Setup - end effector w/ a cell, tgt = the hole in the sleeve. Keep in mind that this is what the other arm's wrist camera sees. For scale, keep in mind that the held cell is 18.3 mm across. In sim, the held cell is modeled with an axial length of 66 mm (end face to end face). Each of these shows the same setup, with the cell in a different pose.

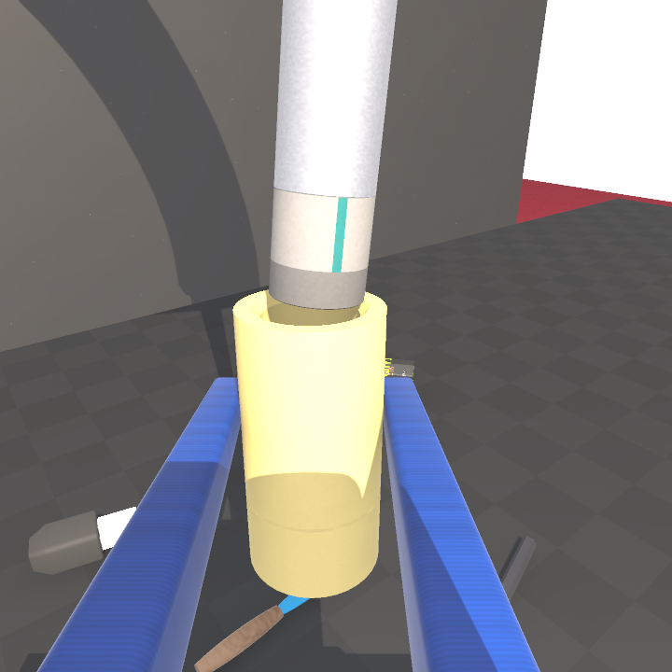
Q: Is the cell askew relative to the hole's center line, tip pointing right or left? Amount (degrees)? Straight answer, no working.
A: 5 deg left
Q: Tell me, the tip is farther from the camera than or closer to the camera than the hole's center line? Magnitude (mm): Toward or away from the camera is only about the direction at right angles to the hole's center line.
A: 2 mm farther
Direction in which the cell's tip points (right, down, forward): [-0.09, 0.94, 0.34]

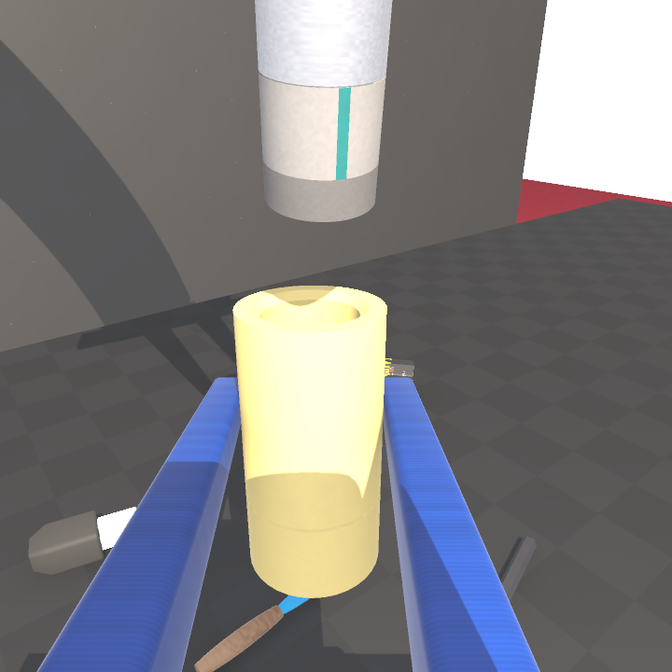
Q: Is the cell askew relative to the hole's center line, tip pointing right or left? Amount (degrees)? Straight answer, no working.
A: 1 deg left
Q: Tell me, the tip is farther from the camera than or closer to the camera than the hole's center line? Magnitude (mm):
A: 6 mm closer
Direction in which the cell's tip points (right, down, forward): [-0.04, 0.78, 0.62]
